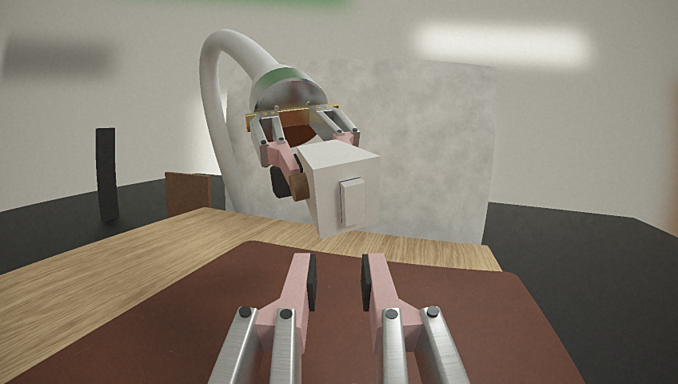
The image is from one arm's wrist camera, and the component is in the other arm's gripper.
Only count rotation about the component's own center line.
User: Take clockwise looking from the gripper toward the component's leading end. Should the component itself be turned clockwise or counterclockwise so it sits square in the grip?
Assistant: Counterclockwise
